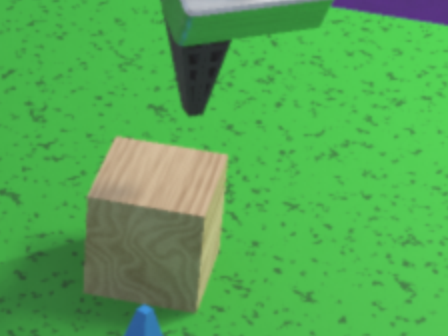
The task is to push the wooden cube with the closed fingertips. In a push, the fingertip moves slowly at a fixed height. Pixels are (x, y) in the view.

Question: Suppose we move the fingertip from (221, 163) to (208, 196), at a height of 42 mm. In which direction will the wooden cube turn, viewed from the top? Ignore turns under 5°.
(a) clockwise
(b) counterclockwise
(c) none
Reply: a
